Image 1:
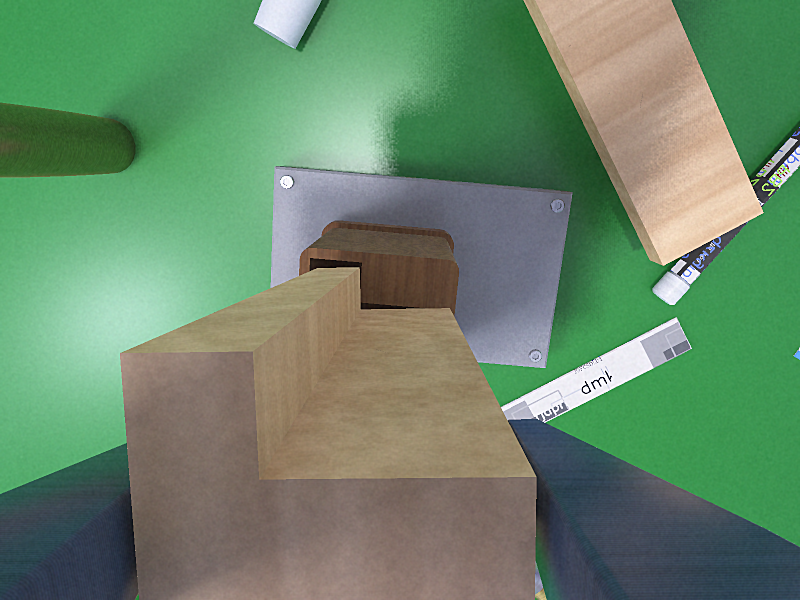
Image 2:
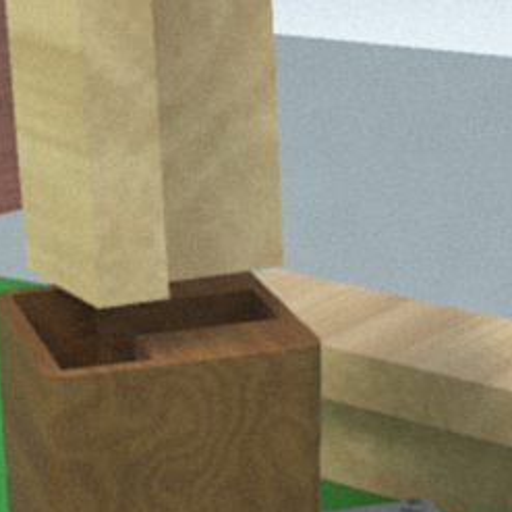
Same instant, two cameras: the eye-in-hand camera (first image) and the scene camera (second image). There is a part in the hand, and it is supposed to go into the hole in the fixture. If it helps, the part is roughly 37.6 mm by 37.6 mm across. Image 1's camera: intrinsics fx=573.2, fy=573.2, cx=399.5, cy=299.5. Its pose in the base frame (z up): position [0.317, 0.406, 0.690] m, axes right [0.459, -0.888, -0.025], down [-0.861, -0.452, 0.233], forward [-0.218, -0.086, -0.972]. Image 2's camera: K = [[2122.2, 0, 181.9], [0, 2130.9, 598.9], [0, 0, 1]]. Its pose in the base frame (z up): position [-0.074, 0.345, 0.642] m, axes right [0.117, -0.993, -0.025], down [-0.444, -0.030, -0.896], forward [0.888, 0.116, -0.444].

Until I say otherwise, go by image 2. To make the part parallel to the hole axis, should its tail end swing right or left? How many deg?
2° right
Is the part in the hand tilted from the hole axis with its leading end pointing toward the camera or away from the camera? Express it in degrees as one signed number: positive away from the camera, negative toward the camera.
-6
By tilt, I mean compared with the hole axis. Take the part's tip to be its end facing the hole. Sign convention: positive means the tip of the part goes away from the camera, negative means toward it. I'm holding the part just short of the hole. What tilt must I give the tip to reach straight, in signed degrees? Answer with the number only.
6
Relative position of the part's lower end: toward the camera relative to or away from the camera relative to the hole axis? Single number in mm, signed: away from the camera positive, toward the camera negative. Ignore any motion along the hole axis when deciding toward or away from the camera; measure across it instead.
2.7
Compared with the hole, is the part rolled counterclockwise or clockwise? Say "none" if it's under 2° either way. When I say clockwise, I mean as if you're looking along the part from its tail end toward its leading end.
counterclockwise
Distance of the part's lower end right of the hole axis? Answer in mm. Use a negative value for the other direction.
2.7
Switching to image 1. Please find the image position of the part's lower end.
(384, 332)
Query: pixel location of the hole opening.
(374, 330)
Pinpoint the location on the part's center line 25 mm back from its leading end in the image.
(380, 350)
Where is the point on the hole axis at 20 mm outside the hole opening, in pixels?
(369, 352)
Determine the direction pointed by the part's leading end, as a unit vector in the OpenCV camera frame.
[0.02, -0.12, 0.99]
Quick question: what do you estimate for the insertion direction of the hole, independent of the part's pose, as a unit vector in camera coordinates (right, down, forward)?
[0.02, -0.23, 0.97]
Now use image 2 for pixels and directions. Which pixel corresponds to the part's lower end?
(166, 273)
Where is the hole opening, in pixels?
(151, 317)
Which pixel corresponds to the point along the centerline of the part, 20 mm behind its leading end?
(159, 154)
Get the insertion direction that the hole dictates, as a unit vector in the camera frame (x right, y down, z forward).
[0.03, 0.90, 0.44]
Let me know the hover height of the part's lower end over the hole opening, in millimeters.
6.8
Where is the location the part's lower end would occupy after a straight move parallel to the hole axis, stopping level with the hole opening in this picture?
(167, 311)
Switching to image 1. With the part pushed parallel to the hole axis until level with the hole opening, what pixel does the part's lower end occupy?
(385, 325)
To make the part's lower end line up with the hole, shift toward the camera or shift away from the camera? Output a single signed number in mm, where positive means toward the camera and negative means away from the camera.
-2.3
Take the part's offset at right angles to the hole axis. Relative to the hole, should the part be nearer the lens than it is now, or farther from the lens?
Farther
